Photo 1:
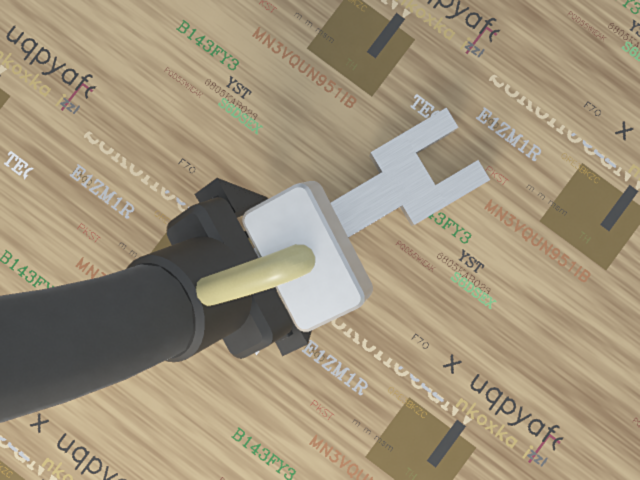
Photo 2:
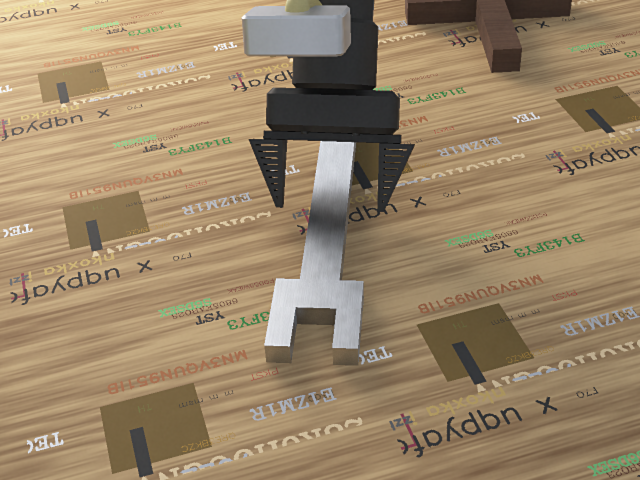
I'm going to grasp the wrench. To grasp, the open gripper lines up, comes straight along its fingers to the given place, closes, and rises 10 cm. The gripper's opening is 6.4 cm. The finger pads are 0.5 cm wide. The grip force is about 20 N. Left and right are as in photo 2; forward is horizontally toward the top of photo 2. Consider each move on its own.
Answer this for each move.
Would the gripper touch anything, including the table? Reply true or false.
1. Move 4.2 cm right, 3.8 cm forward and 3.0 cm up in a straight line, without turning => false
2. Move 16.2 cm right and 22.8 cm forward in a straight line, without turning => true
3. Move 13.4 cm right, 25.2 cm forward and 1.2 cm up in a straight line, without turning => true
